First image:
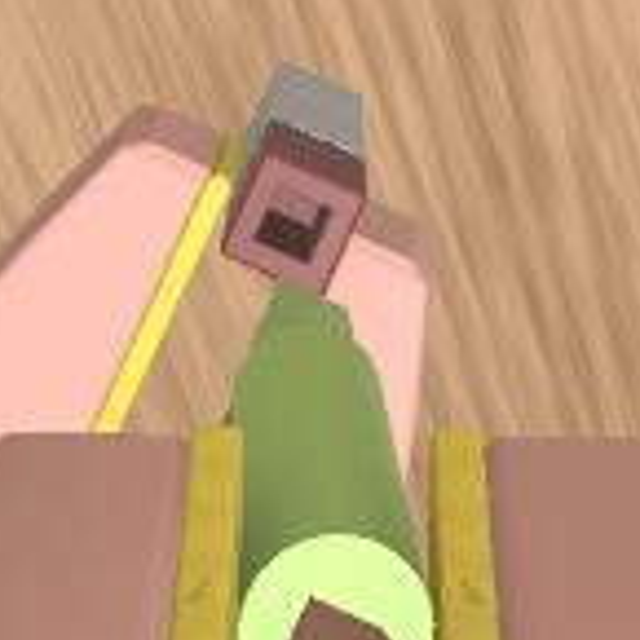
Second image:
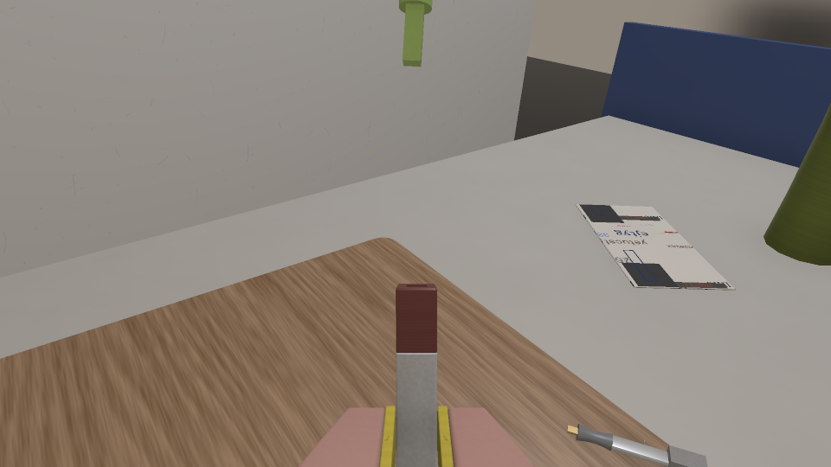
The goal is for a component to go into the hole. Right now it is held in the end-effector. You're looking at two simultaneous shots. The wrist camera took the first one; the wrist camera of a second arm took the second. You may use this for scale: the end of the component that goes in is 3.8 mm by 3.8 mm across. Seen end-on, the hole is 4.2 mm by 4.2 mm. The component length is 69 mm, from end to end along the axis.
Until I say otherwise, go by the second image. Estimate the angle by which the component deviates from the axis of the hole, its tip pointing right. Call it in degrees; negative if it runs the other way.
-4

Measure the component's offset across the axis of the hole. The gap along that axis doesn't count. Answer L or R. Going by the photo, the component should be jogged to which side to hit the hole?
R

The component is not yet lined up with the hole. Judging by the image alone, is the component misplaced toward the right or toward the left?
Toward the left

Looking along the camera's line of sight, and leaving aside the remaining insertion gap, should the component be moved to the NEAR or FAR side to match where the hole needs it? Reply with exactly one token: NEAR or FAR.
NEAR

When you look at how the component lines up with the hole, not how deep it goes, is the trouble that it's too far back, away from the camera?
Yes
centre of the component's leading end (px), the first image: (298, 326)
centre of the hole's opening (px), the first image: (293, 224)
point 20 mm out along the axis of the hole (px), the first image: (285, 297)
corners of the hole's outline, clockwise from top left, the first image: (278, 185), (332, 209), (307, 264), (253, 239)
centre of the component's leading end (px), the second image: (411, 63)
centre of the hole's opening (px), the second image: (416, 285)
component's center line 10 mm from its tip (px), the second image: (414, 15)
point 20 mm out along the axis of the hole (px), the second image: (416, 186)
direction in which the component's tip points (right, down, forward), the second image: [-0.06, 1.00, 0.02]
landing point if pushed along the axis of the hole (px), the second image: (411, 282)
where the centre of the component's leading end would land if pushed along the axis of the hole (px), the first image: (311, 149)

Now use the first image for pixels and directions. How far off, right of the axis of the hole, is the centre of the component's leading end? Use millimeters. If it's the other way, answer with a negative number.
+1

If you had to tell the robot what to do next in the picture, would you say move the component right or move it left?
I'd say move it left.
